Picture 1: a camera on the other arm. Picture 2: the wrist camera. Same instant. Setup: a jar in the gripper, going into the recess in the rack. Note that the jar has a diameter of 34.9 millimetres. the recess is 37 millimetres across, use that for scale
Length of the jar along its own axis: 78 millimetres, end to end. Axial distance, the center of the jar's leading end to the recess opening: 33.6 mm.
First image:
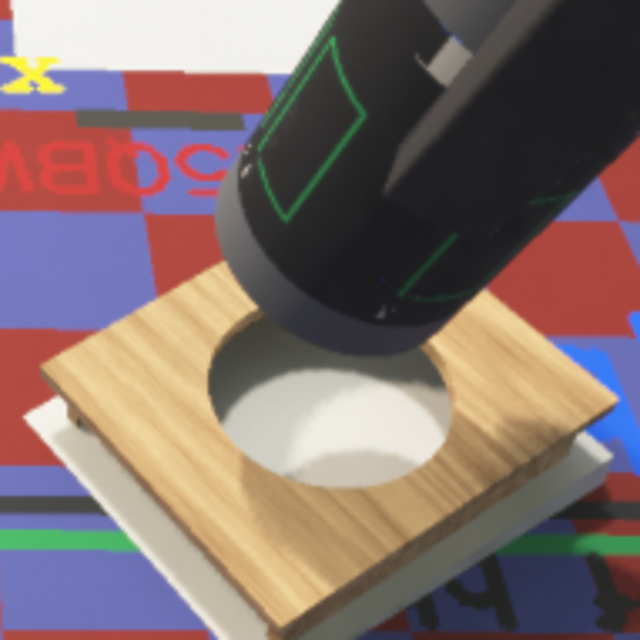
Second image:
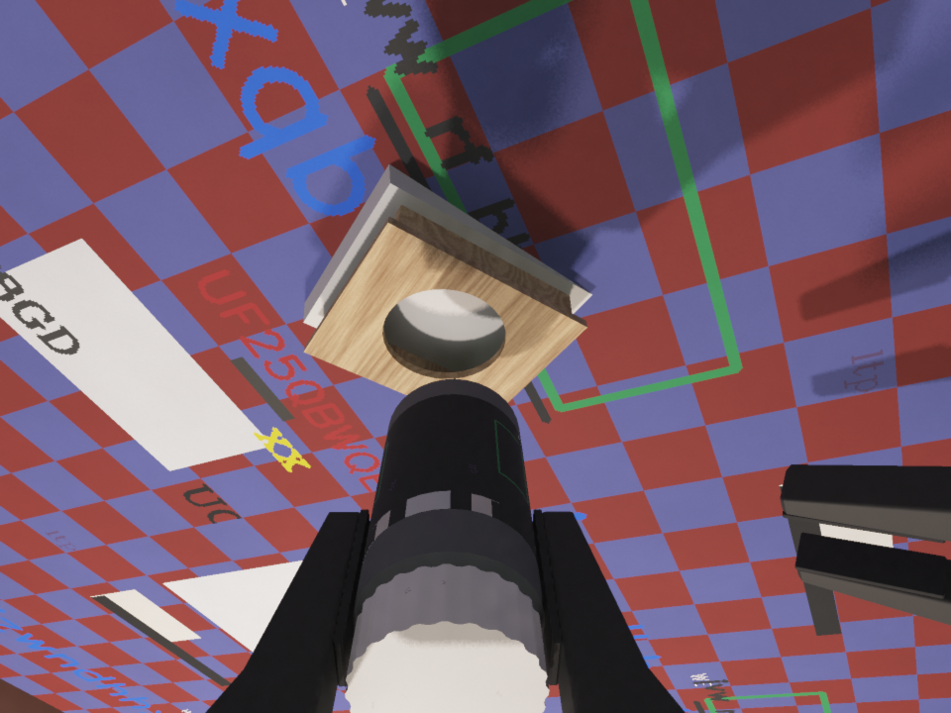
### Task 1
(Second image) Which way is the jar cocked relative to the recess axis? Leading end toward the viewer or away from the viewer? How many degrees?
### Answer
away, 19 degrees
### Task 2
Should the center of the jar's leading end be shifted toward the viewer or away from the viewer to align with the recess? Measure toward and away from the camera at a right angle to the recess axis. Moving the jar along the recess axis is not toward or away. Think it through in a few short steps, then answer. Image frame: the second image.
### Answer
The second image: leading end at (454, 432), recess at (444, 337)
The first image: leading end at (332, 250), recess at (329, 387)
Let g be the gap along the axis, d the offset away from the second image's camera, and s the offset to the right in the second image
s ≈ 4.3 mm
In the second image it looks 25.3 mm out along the axis: 0.69 g + 0.72 d - 0.01 s = 25.3
In the first image it looks -3.7 mm across the axis (right is positive): -0.99 d - 0.16 s = -3.7
Solving: g = 33.6 mm, d = 3.0 mm
Final answer: toward
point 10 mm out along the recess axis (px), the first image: (339, 345)
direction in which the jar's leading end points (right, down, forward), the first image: [-0.22, 0.47, 0.86]
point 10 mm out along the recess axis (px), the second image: (442, 360)
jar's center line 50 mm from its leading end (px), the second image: (450, 569)
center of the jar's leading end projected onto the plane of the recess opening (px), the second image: (458, 345)
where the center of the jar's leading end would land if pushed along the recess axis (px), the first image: (301, 400)
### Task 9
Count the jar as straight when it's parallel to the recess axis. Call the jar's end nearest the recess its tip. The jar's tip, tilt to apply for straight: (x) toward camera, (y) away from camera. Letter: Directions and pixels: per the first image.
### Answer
x
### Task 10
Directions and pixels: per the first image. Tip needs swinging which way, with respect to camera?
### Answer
Toward the camera.
